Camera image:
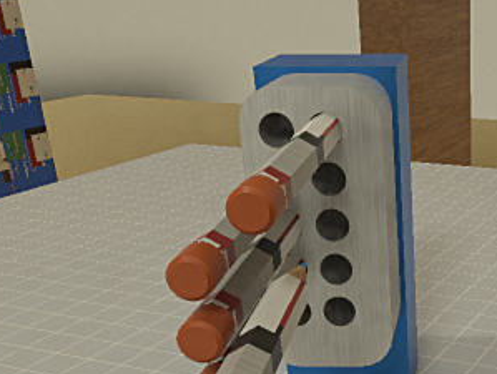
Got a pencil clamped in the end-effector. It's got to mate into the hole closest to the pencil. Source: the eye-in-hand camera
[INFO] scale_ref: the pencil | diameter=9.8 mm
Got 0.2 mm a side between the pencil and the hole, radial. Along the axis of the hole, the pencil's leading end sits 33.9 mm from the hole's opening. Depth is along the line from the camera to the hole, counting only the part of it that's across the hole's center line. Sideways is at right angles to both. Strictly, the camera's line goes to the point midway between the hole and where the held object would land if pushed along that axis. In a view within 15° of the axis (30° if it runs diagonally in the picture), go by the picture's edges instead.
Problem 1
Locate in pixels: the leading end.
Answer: [303, 264]

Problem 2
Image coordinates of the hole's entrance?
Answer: [332, 225]

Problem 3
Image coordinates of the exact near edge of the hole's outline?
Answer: [340, 211]

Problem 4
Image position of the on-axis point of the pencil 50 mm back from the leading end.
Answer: [264, 339]

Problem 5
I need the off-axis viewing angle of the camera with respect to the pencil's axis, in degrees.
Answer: 21°

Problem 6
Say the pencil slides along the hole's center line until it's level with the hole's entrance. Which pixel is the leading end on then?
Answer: [325, 227]

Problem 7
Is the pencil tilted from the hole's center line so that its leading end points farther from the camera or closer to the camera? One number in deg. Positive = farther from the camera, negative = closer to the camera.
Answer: +1

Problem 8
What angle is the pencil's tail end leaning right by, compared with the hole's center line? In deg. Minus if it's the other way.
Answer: +1

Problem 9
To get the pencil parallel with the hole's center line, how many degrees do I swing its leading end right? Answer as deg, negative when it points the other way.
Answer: +1

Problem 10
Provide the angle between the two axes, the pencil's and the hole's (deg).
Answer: 2°
